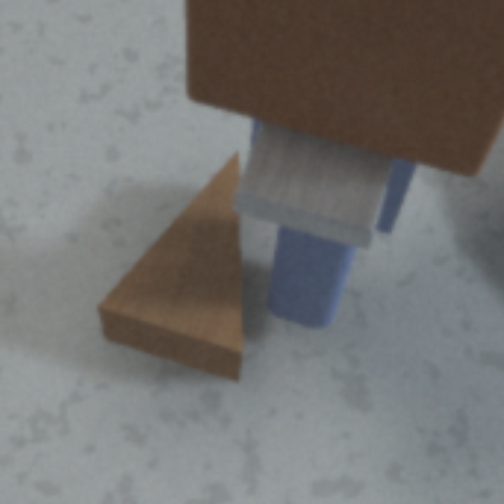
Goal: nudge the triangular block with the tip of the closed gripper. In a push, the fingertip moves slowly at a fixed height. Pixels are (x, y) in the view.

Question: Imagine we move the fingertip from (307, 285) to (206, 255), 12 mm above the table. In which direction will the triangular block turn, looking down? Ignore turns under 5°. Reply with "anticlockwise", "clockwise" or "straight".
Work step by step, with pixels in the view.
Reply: In the view, it goes mostly left.
The center of mass is at (194, 283).
The push's line passes above the center of mass.
Pushing left, above the center of mass, turns it counterclockwise.
Answer: anticlockwise
